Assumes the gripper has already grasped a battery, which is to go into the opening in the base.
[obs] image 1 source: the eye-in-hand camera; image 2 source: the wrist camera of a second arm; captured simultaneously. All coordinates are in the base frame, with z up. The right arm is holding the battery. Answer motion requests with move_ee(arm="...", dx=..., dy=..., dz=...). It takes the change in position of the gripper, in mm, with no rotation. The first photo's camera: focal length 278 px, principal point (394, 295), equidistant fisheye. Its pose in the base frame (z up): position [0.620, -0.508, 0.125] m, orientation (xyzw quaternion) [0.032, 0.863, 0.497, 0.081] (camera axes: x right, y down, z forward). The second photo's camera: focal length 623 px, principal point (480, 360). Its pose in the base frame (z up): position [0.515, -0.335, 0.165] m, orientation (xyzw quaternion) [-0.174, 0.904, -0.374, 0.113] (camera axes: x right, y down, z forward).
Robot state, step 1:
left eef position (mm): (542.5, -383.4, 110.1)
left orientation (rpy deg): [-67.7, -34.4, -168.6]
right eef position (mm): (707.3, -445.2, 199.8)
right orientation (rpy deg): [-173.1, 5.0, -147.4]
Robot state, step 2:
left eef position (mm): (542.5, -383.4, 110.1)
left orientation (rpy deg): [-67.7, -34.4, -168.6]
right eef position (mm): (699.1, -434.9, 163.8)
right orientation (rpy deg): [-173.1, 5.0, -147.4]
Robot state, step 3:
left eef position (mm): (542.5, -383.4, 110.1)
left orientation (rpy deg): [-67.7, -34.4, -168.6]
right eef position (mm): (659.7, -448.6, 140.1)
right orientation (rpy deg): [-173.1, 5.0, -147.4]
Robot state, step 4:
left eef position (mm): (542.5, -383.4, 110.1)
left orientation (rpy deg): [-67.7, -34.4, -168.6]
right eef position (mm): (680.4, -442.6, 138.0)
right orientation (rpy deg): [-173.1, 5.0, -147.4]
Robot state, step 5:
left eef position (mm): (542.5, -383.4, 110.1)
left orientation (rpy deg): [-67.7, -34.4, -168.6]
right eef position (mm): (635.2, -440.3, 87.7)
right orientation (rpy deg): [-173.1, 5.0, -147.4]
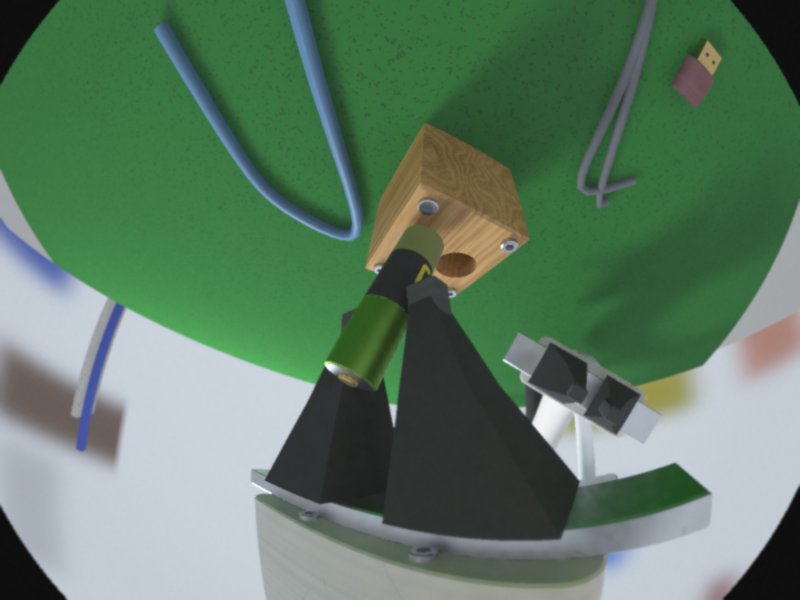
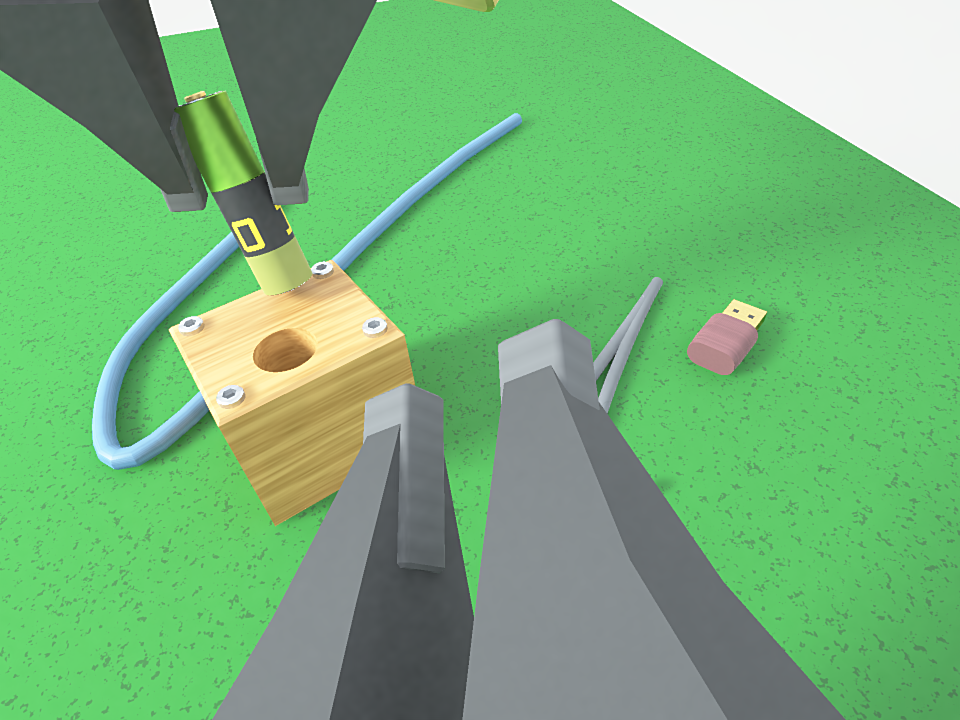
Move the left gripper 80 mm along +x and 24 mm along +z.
move_ee(arm="left", dx=80.0, dy=0.0, dz=24.0)
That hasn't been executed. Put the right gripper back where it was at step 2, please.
move_ee(arm="right", dx=63.9, dy=5.4, dz=76.1)
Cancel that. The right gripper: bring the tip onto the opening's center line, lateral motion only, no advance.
move_ee(arm="right", dx=-11.4, dy=19.3, dz=0.0)
